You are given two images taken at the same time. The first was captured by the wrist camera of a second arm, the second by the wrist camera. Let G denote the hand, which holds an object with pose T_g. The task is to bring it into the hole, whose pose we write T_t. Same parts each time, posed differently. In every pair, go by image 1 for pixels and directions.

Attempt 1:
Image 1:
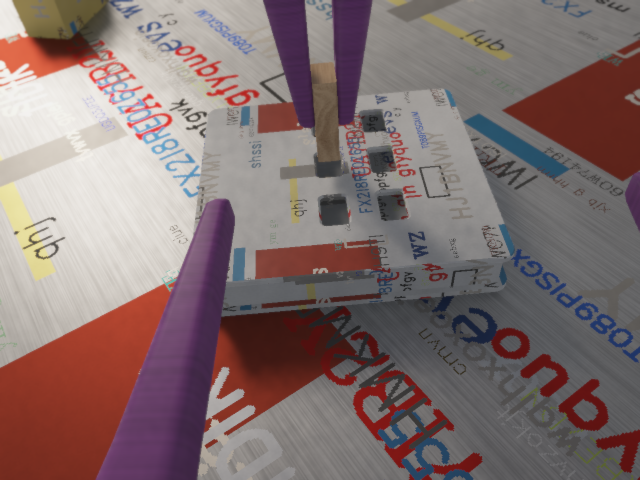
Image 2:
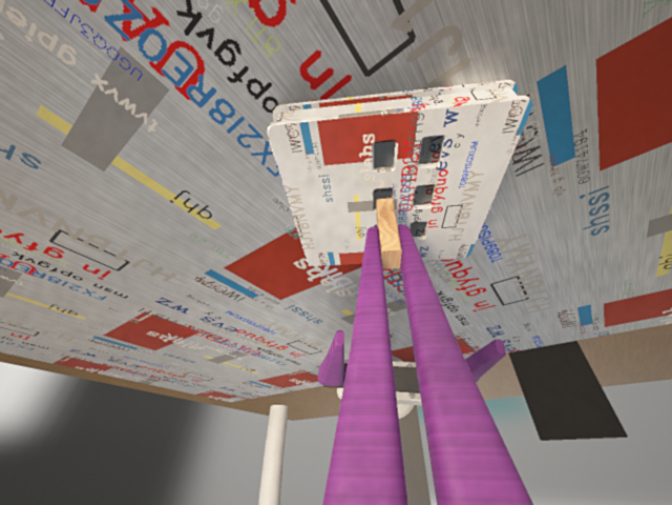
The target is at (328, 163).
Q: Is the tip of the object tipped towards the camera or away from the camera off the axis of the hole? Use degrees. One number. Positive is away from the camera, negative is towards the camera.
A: 0
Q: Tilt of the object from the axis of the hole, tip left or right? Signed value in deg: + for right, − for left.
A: 0
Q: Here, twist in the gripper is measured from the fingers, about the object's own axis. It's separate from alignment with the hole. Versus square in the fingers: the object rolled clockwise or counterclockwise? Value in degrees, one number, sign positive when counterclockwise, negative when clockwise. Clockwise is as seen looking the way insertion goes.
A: 0
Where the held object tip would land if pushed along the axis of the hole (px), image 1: (328, 163)
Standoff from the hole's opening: 5.9 mm

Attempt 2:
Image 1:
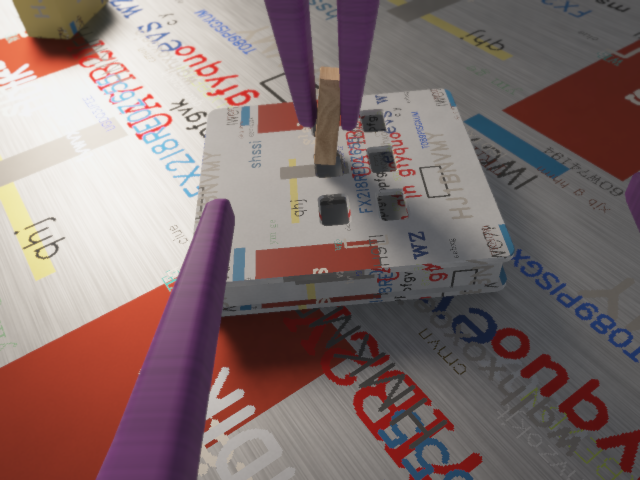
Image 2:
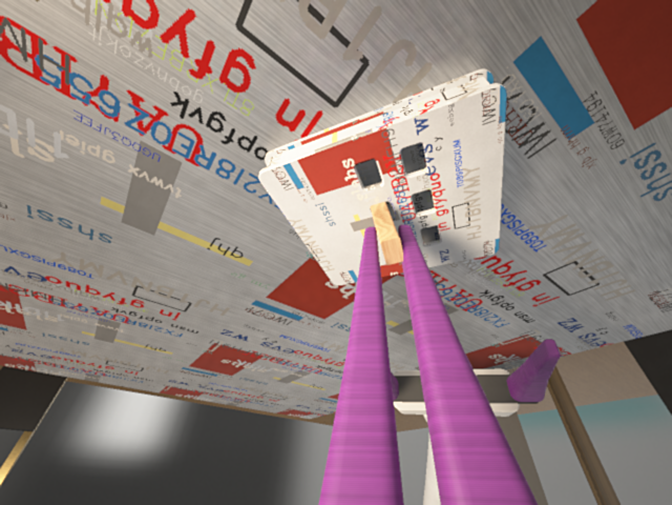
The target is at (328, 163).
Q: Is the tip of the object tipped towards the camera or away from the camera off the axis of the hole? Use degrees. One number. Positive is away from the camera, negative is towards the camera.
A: -11
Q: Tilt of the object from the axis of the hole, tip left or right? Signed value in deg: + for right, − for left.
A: -8
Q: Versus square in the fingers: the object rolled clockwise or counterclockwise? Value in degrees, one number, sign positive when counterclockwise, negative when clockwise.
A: 12
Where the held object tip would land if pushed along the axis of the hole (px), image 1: (325, 160)
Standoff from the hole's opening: 1.8 mm

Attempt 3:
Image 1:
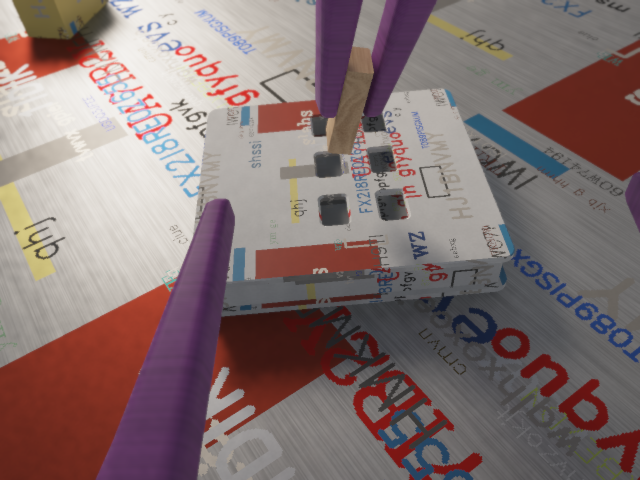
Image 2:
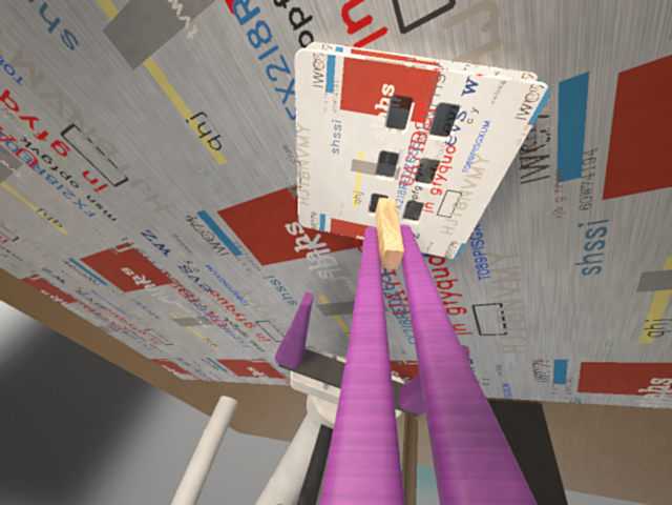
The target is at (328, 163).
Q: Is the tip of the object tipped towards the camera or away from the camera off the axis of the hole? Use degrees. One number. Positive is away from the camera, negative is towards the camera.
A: 5
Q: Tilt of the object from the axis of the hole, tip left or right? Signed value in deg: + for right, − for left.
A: -13
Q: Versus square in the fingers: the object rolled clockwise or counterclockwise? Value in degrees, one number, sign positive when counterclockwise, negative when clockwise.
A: -11
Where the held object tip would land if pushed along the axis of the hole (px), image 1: (340, 184)
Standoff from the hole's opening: 18.5 mm

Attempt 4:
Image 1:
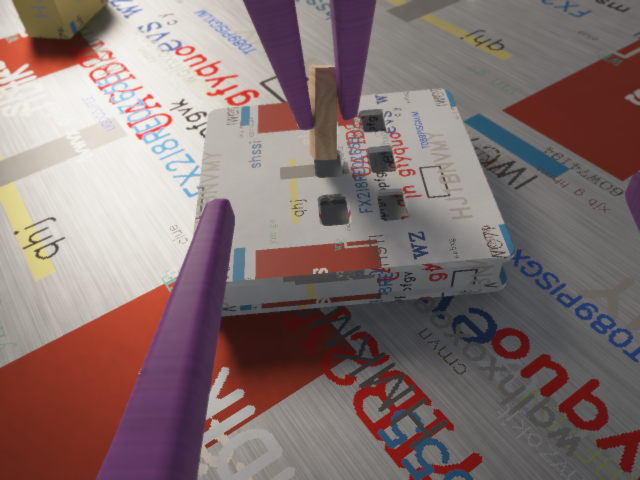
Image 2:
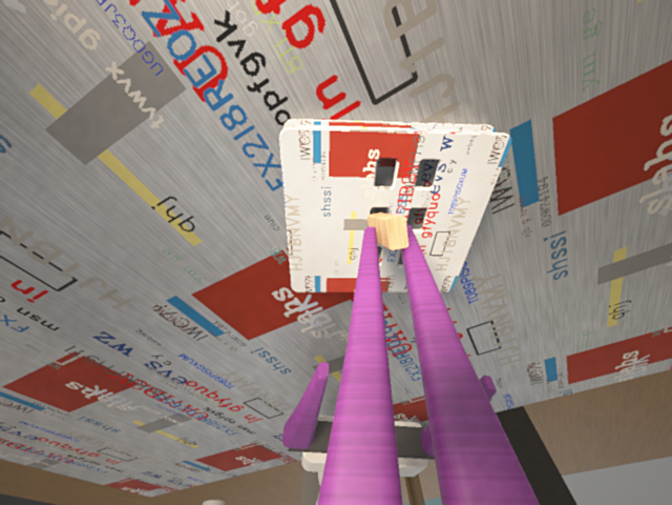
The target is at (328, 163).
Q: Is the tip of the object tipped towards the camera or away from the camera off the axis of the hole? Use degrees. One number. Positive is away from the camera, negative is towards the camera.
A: -27
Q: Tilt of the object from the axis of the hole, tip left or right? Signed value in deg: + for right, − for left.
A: -4
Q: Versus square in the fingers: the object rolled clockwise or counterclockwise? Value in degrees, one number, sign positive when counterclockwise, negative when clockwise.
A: 5
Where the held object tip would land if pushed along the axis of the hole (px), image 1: (323, 166)
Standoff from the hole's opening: 4.4 mm

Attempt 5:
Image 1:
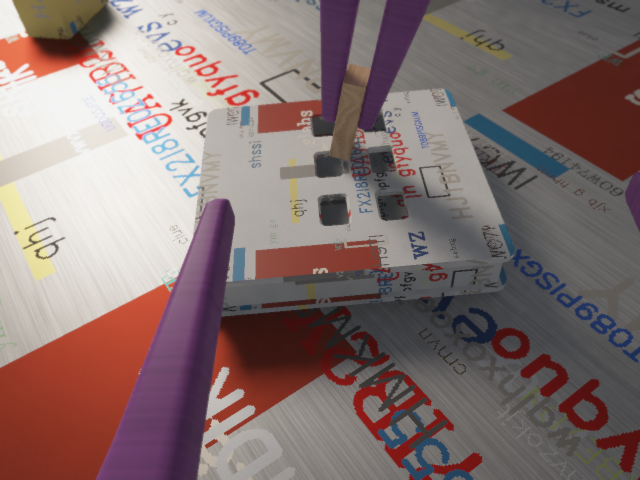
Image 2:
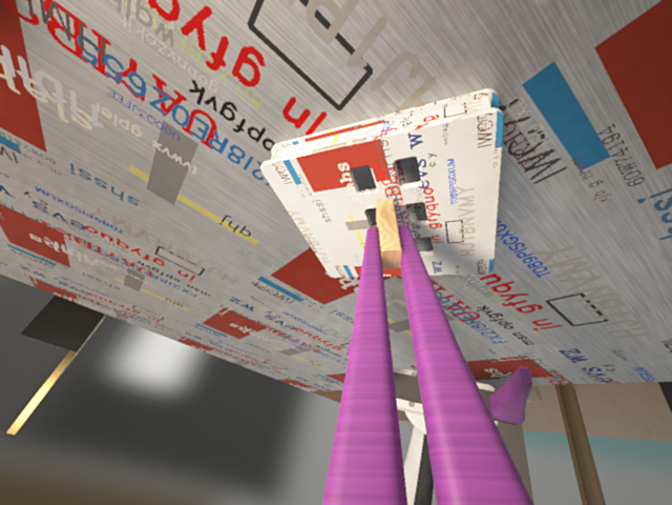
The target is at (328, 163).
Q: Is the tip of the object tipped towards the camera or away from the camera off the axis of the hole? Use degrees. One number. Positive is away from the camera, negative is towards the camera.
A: 2
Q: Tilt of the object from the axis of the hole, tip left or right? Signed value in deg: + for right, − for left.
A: -11
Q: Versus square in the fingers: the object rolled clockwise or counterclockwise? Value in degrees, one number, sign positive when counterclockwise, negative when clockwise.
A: -1
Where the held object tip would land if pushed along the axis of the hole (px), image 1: (342, 150)
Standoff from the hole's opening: 1.0 mm
